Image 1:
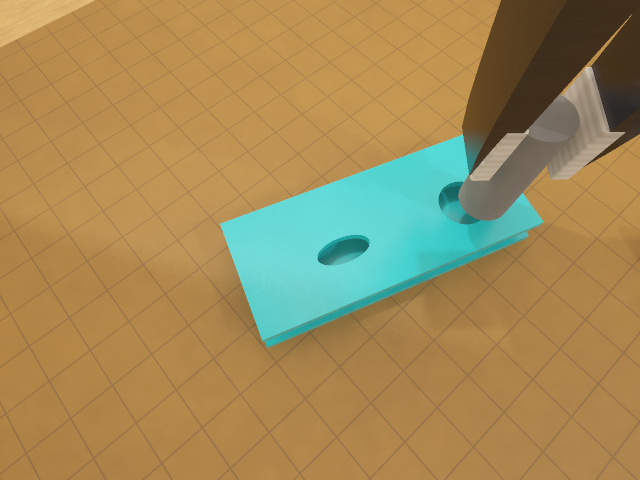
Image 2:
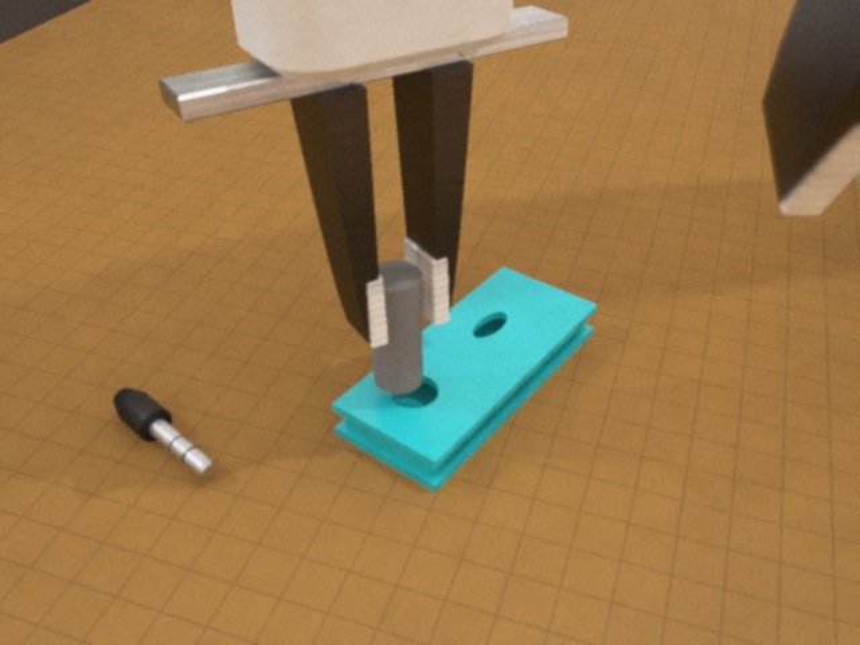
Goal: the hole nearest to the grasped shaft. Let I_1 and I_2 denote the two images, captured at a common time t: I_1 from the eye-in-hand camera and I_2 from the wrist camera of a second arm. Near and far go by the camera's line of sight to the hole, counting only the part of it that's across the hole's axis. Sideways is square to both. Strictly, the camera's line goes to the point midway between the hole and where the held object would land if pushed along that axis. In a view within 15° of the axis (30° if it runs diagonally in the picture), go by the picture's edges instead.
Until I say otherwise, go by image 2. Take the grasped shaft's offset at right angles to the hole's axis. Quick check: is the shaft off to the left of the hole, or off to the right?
It's off to the left.
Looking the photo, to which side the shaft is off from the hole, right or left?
Left
